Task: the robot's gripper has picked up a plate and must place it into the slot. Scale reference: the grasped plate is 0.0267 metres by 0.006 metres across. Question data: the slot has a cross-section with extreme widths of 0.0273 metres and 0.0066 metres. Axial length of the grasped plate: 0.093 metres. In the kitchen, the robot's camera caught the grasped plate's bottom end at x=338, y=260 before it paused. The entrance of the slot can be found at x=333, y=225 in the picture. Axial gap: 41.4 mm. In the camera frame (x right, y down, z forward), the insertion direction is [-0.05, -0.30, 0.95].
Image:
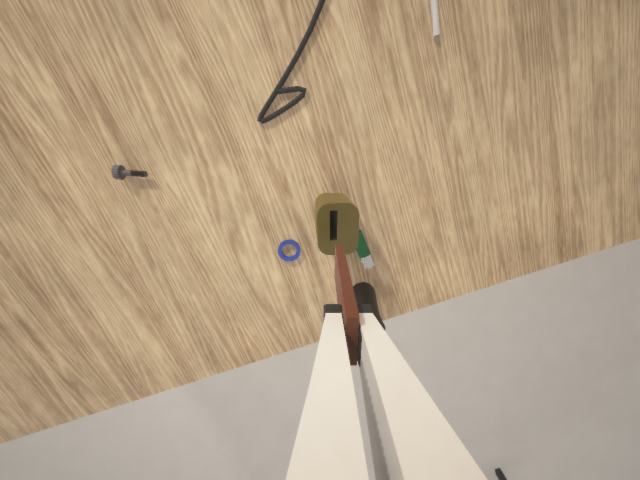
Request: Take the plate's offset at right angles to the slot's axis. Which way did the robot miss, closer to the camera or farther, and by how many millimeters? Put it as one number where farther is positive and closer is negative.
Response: +16.0 mm
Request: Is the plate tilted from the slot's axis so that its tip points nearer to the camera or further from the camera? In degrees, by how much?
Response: nearer, 1°
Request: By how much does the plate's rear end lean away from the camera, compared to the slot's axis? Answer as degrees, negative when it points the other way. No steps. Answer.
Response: +1
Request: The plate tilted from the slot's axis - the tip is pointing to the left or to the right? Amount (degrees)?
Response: right, 3°
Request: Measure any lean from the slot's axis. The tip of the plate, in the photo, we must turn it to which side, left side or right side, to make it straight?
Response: left
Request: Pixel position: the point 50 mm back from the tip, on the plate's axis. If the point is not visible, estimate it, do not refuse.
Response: x=344, y=294
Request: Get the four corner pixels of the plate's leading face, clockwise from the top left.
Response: x=335, y=244, x=343, y=244, x=342, y=276, x=334, y=276
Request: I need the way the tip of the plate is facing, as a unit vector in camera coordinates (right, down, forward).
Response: [0.00, -0.33, 0.94]
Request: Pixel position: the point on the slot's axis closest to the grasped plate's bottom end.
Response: x=338, y=239
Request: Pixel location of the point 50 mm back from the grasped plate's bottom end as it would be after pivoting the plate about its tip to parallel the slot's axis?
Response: x=348, y=292
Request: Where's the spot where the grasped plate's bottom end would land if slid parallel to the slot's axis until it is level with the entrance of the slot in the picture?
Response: x=333, y=243
